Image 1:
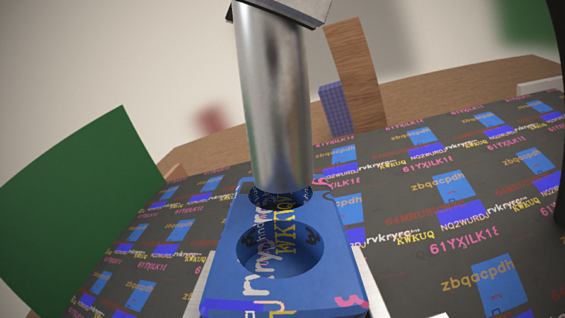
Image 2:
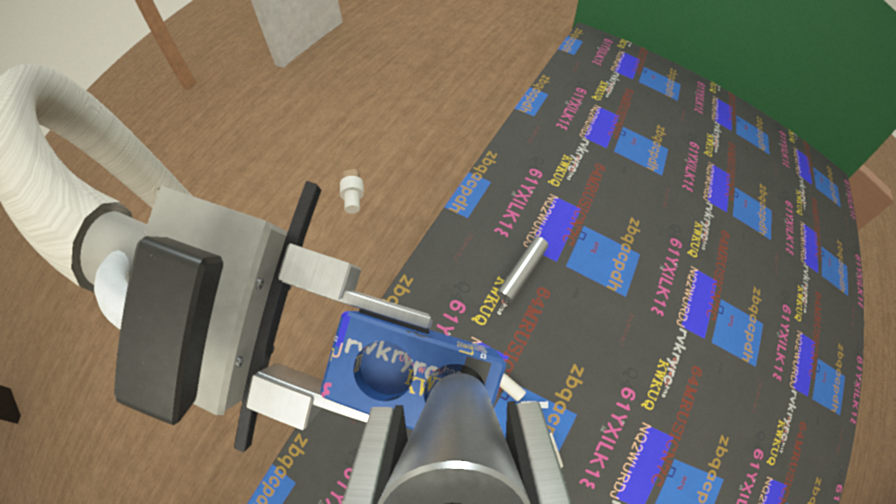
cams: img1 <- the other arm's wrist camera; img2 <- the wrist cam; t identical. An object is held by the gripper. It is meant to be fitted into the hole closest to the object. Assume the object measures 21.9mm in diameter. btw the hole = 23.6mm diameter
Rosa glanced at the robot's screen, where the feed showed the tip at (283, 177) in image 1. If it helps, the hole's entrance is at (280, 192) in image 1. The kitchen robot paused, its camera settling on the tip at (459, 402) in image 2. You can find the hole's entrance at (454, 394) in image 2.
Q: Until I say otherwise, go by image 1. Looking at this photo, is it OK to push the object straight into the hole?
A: Not yet. Swing the object's rear end 3 deg to the right, pivoting on its tip. Move the object 1.5 mm to the left and 2.1 mm nearer to the camera. Then guide it straight in.
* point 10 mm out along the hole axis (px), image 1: (279, 167)
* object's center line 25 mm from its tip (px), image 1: (277, 109)
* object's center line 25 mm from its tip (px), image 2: (458, 419)
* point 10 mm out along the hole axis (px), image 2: (454, 400)
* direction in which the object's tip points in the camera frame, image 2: [0.04, 0.19, 0.98]
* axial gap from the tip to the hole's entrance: 4.9 mm
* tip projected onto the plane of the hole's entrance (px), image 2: (459, 399)
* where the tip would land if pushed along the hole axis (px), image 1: (284, 189)
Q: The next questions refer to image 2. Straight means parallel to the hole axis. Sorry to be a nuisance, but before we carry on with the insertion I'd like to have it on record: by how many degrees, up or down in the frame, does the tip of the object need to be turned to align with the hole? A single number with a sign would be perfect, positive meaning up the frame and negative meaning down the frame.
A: +3°
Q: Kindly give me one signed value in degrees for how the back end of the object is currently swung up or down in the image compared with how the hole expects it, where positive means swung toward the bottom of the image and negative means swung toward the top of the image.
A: -3°
